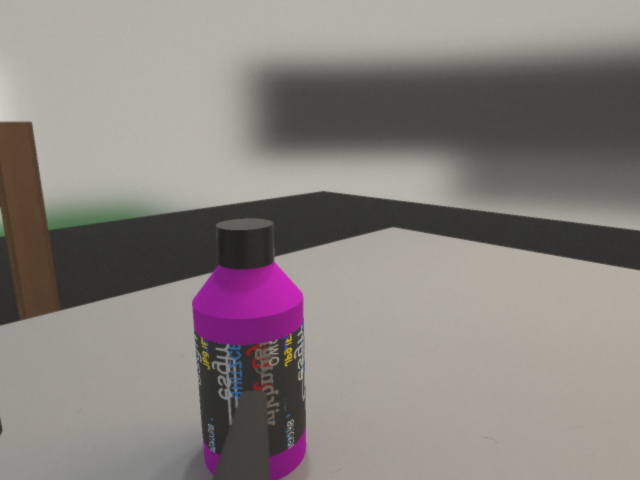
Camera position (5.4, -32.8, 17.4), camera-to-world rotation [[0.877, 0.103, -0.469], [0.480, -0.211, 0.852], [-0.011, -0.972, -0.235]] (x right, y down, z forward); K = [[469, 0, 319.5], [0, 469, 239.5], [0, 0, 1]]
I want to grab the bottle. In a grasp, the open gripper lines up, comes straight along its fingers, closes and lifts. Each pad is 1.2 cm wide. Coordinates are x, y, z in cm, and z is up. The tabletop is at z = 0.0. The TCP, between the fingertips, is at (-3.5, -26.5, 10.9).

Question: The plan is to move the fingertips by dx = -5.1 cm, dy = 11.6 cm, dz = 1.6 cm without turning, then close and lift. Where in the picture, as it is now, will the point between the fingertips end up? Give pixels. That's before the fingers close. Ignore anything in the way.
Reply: (246, 231)

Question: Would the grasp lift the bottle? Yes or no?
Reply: Yes

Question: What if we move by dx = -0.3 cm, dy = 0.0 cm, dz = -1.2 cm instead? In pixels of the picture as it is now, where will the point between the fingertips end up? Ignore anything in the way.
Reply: (118, 453)

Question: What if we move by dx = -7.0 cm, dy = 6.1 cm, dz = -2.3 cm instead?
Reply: (136, 339)

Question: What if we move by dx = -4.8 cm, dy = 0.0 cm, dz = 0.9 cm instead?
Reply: (1, 336)

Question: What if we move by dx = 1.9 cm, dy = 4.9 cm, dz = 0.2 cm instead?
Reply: (297, 340)

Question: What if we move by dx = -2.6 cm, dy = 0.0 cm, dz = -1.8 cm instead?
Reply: (63, 444)

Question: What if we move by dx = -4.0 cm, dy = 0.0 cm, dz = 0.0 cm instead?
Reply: (23, 373)

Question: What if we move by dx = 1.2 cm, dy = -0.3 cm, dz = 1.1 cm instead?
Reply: (143, 388)
